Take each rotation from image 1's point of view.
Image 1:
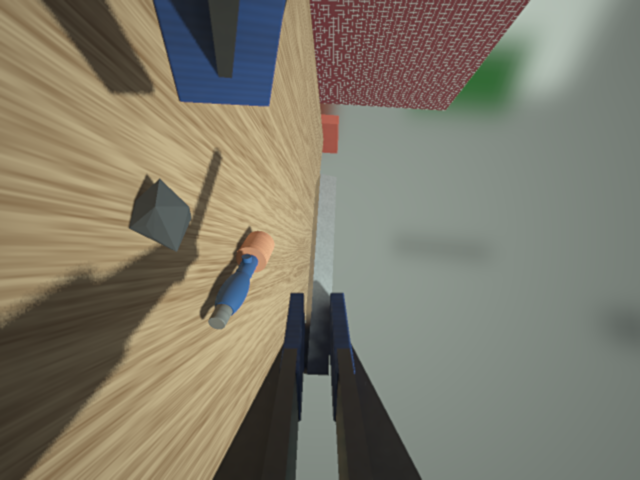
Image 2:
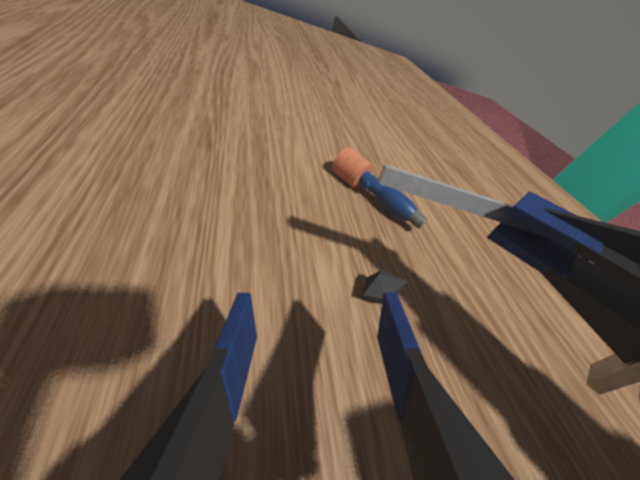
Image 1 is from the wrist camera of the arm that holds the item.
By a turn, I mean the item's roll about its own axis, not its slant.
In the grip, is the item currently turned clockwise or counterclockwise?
Clockwise
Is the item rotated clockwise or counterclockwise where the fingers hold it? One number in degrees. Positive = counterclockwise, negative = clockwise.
-17
